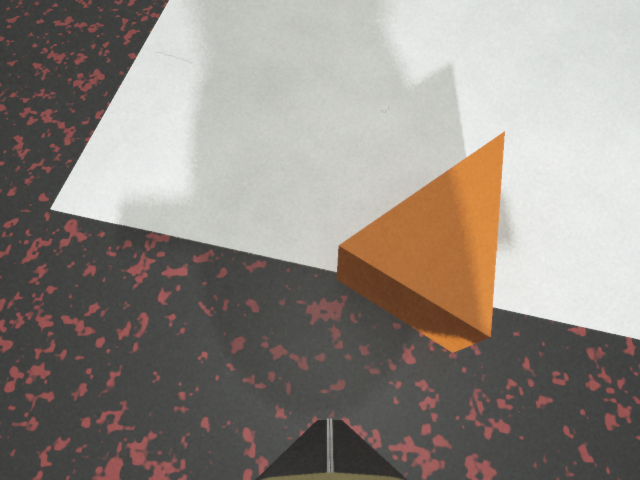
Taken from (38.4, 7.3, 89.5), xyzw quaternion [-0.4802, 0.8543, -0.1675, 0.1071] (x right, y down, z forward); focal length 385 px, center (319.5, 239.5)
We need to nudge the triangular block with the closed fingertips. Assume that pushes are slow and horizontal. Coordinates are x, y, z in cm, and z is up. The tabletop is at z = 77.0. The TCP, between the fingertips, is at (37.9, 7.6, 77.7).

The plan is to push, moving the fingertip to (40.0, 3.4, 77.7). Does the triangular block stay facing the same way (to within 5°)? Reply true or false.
true

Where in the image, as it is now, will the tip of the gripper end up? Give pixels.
(407, 288)
